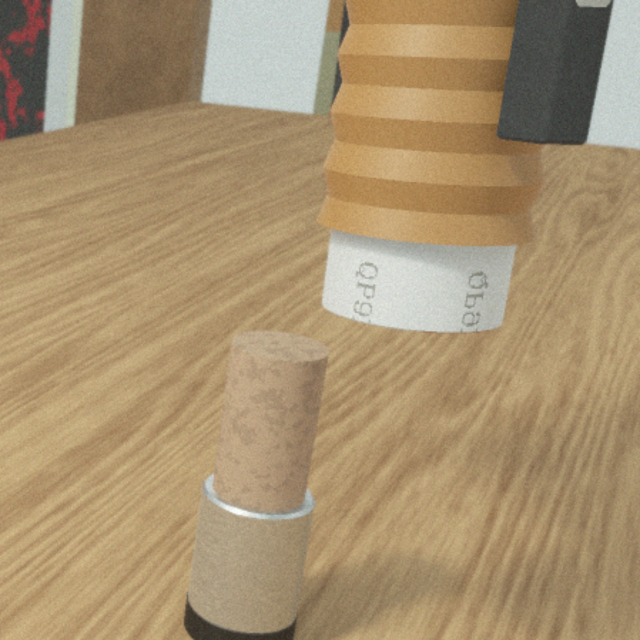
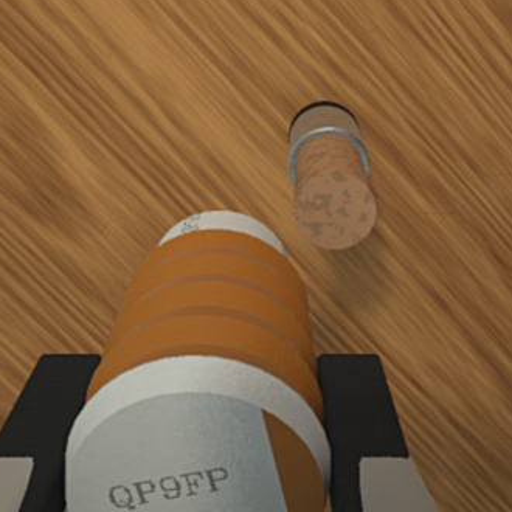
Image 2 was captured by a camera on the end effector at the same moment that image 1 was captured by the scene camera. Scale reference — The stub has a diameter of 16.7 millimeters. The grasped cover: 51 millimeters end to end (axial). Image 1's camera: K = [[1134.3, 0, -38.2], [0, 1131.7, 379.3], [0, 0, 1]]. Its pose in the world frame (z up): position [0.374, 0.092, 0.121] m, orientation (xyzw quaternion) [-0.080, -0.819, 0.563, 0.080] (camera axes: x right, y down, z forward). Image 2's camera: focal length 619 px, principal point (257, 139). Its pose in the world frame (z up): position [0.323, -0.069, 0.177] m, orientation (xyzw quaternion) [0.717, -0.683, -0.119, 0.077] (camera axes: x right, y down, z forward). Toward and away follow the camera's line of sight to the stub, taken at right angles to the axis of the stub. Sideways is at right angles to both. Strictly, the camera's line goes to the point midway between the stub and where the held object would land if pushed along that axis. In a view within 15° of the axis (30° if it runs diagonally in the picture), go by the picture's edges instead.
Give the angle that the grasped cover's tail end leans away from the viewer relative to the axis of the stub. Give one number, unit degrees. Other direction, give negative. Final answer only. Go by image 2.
0
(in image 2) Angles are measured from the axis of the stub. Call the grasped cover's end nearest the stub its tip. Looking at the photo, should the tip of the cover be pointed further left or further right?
It should be pointed further right.
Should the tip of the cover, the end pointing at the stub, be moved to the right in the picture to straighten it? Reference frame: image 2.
Yes
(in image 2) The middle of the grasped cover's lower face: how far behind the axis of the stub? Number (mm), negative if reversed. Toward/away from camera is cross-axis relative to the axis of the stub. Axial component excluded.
9.4
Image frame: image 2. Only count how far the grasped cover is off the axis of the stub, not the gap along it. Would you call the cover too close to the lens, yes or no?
No
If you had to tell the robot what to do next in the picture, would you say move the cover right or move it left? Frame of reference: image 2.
I'd say move it right.
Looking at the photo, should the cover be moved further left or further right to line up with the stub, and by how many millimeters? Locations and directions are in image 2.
Further right, 21.4 mm
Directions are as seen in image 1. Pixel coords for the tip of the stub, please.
(279, 345)
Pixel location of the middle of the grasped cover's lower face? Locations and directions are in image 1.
(409, 312)
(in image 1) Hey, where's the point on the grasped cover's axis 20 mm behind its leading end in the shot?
(429, 184)
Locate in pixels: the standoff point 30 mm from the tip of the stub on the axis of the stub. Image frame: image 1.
(305, 175)
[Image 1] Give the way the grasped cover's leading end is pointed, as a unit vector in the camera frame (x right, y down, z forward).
[-0.03, 0.96, 0.29]
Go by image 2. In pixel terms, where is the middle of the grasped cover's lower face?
(221, 274)
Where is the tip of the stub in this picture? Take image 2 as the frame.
(334, 211)
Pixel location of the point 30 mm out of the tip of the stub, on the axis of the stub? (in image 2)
(345, 285)
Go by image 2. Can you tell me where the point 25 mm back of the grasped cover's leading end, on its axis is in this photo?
(211, 355)
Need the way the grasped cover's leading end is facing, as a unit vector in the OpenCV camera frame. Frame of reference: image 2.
[0.00, -0.28, 0.96]
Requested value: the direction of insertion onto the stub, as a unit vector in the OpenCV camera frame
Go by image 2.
[0.07, -0.27, 0.96]
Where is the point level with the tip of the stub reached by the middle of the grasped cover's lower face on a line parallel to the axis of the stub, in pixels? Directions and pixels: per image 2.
(228, 245)
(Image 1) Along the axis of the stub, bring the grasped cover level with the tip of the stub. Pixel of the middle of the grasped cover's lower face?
(395, 387)
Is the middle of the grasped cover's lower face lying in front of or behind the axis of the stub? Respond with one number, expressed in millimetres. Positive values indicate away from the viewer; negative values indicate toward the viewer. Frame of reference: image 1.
-13.2
